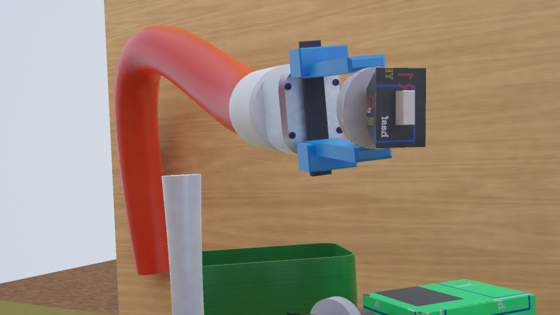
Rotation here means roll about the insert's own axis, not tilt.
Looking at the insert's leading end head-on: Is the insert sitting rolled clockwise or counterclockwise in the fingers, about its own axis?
clockwise
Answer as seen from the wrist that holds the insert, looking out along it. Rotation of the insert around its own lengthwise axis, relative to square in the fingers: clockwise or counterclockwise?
counterclockwise
